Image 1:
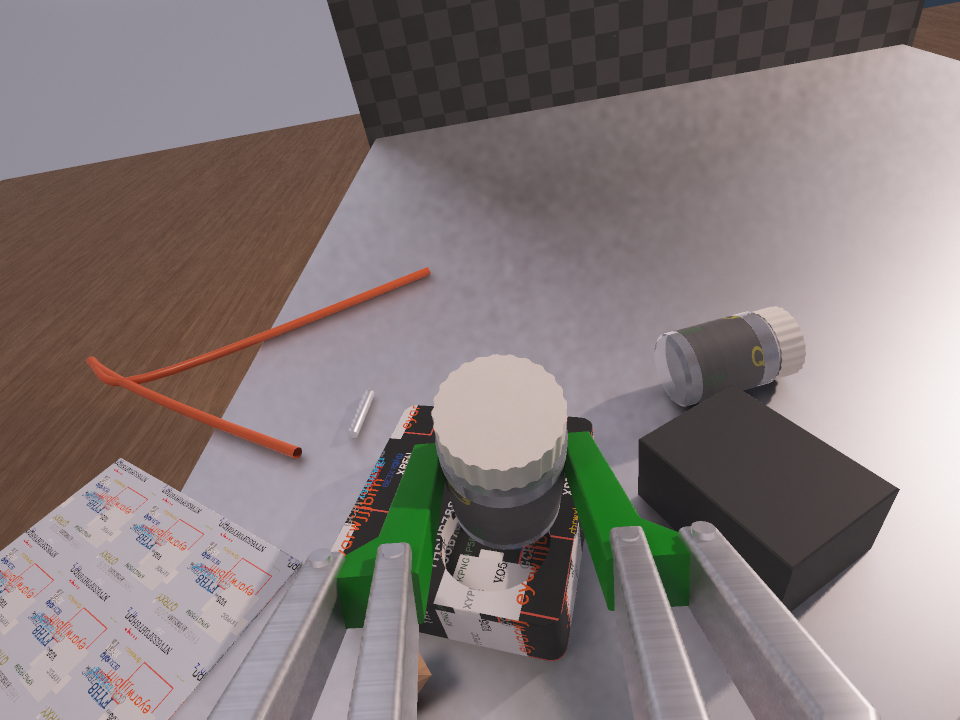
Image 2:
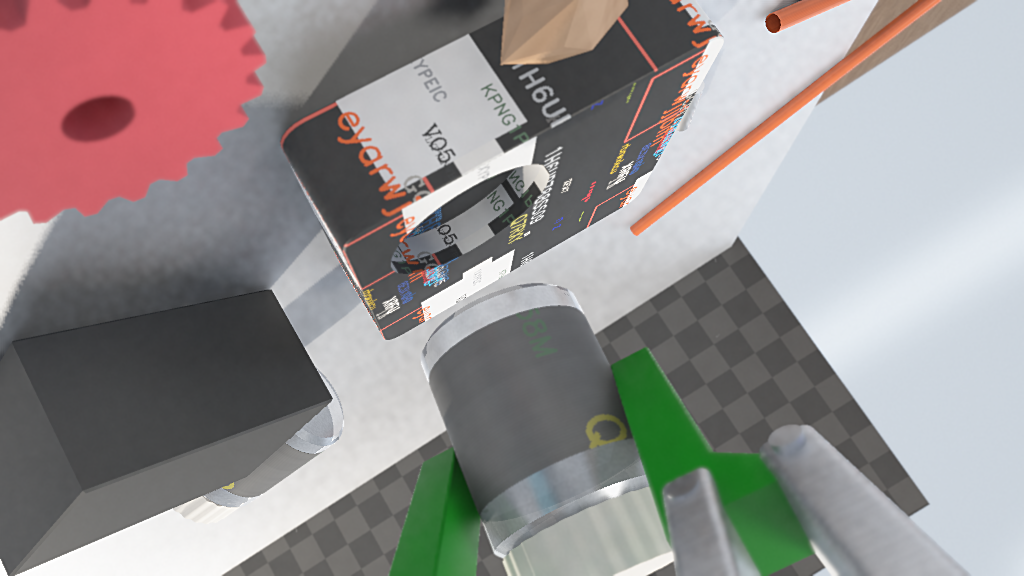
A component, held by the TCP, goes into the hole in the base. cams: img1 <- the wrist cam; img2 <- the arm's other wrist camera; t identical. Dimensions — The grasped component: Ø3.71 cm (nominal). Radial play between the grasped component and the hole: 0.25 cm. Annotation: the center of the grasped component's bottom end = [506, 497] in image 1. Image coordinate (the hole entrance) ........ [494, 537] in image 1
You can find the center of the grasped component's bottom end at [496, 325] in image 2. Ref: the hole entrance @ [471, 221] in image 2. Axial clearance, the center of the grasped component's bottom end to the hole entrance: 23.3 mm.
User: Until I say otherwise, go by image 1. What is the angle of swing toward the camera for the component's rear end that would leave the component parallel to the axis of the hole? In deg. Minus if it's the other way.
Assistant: -16

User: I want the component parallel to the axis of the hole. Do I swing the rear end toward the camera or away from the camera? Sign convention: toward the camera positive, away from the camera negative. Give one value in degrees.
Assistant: -16

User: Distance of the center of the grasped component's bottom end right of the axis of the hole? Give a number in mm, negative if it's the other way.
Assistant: 7.6

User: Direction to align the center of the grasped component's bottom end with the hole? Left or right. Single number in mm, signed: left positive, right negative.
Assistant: 7.6

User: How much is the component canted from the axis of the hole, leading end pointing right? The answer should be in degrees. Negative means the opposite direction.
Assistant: -3

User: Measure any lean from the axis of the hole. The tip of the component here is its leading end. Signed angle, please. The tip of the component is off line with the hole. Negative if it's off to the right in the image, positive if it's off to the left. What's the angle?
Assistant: 3°

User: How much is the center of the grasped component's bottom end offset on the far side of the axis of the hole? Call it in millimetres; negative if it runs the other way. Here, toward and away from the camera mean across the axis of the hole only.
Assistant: -1.5

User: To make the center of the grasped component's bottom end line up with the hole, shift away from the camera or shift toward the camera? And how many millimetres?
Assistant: Away, 1.5 mm

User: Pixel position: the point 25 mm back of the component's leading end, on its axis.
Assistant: [503, 465]

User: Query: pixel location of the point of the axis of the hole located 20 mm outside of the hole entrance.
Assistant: [485, 505]

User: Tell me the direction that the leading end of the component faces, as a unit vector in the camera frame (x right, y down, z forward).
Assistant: [0.07, 0.60, 0.80]

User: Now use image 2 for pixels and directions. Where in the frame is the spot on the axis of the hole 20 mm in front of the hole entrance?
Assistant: [518, 294]

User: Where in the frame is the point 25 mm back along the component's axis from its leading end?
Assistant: [541, 425]

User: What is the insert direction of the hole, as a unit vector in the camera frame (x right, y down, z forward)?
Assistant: [-0.53, -0.83, 0.20]

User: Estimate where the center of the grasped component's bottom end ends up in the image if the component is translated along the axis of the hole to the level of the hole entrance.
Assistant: [443, 240]

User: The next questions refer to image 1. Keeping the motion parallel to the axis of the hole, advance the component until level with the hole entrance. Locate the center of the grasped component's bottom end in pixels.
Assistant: [515, 535]
